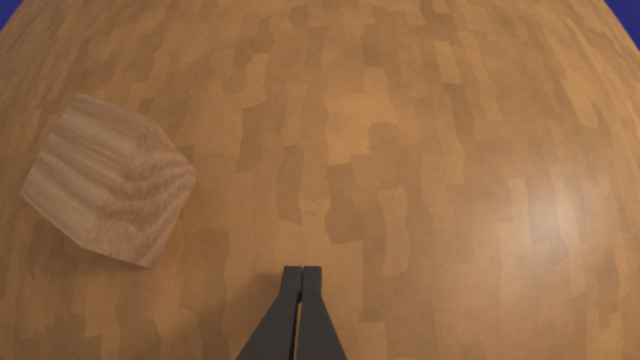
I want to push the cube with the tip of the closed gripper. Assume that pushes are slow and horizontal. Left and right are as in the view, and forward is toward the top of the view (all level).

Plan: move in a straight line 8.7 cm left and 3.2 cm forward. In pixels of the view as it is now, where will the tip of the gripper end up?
[148, 205]

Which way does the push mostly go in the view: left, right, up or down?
left

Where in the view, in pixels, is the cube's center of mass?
[110, 183]

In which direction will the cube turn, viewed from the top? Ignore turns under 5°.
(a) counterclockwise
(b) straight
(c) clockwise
b

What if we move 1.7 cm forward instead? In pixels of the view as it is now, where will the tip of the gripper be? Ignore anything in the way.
[303, 237]
